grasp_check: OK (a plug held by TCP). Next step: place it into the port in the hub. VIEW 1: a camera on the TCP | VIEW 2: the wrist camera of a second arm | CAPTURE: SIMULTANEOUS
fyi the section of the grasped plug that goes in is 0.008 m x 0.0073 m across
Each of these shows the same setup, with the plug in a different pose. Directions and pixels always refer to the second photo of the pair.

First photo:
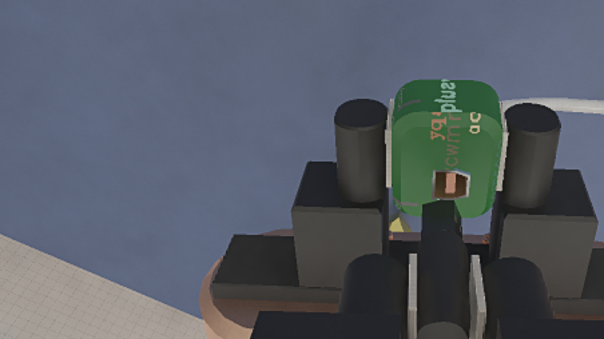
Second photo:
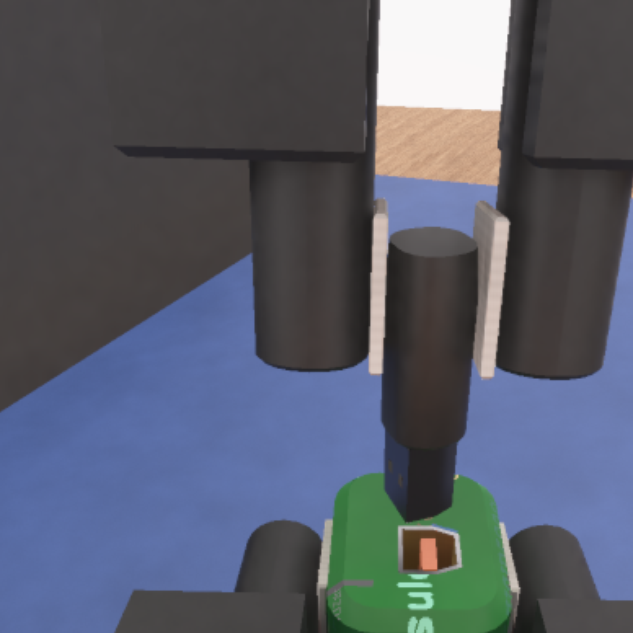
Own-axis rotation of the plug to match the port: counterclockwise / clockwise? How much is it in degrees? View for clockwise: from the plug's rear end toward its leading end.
22° clockwise
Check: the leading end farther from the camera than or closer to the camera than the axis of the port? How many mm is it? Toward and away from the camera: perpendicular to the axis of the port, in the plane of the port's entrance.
0 mm
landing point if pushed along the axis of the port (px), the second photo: (416, 549)
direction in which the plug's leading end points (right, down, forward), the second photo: [0.00, 0.83, 0.56]
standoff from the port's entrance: 9 mm

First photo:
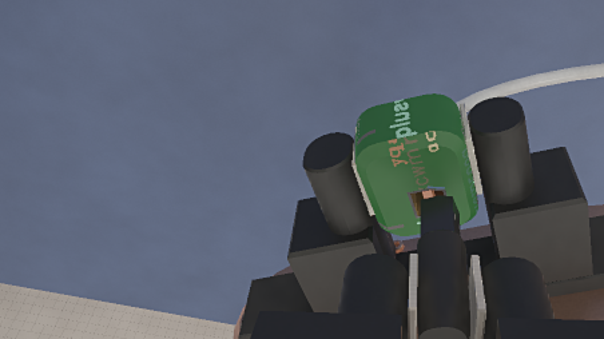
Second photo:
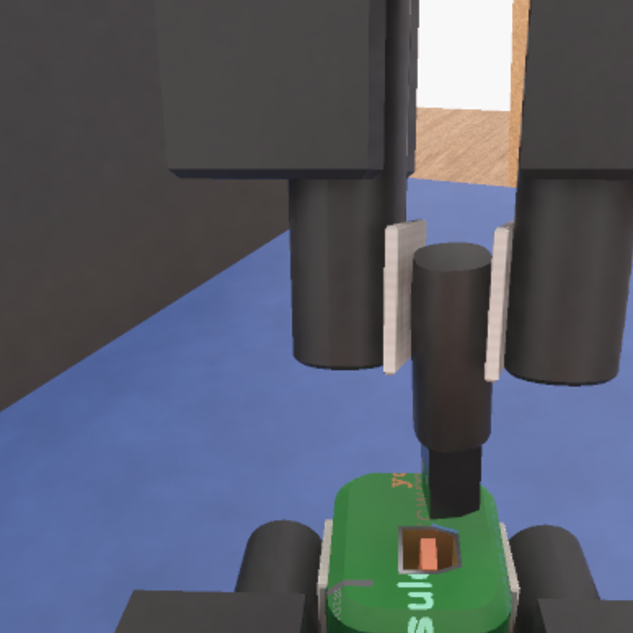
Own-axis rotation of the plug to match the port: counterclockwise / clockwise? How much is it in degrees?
6° clockwise
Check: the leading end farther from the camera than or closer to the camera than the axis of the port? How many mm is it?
4 mm farther
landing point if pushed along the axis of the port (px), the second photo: (448, 531)
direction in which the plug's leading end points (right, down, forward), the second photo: [0.06, 0.83, 0.55]
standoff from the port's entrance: 6 mm

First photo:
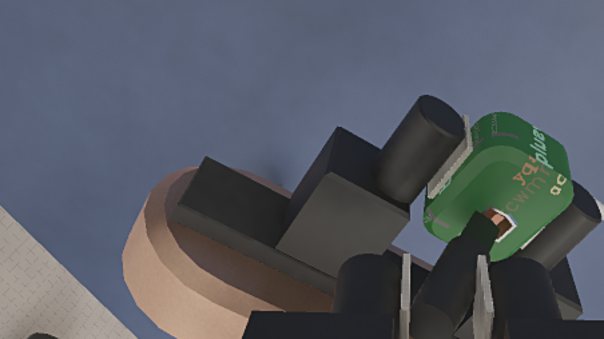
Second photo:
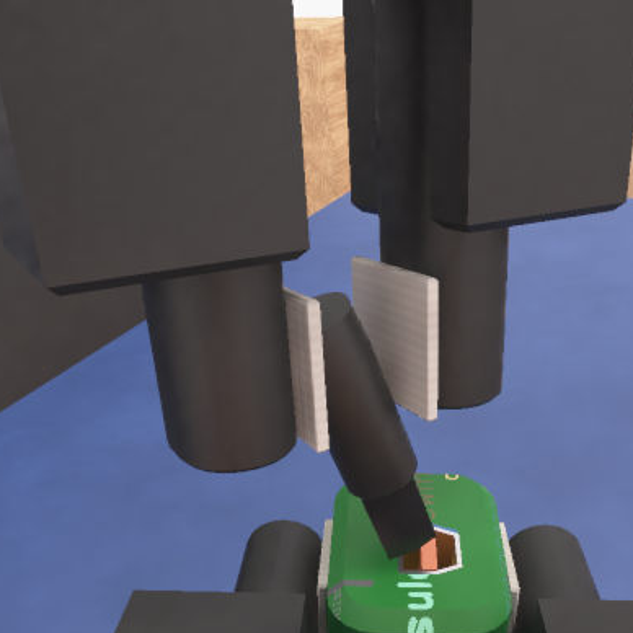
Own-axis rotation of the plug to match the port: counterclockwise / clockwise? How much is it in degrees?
11° clockwise
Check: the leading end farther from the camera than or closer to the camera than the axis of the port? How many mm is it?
0 mm
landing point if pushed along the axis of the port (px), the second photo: (407, 550)
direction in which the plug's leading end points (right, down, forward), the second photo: [0.34, 0.75, 0.56]
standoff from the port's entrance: 3 mm

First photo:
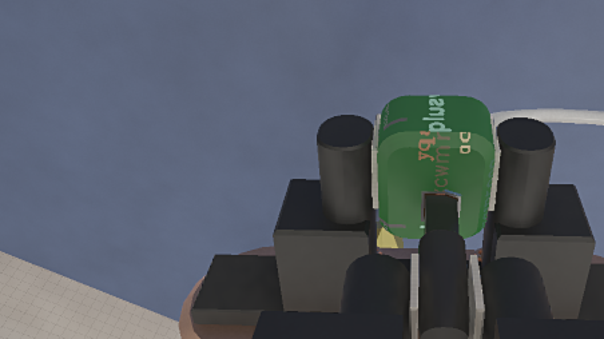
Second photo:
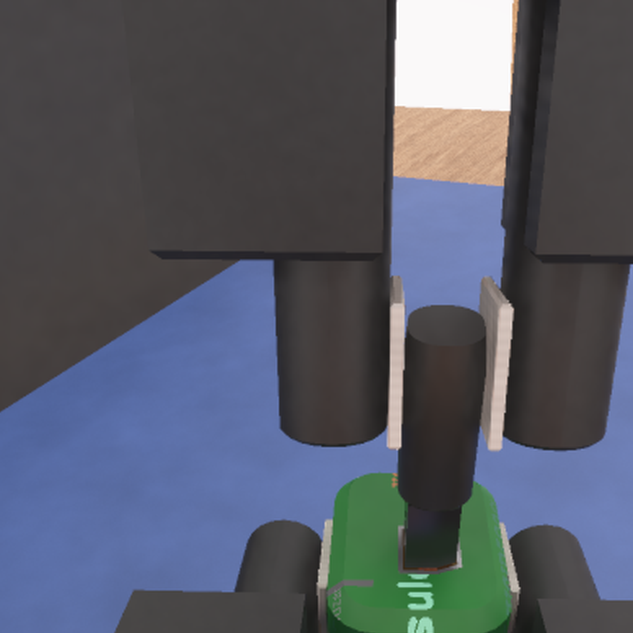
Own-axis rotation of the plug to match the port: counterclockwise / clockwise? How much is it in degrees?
0°
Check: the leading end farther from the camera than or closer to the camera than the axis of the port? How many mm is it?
0 mm
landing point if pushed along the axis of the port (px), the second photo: (429, 549)
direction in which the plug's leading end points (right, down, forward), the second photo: [0.00, 0.79, 0.61]
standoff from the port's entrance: 0 mm
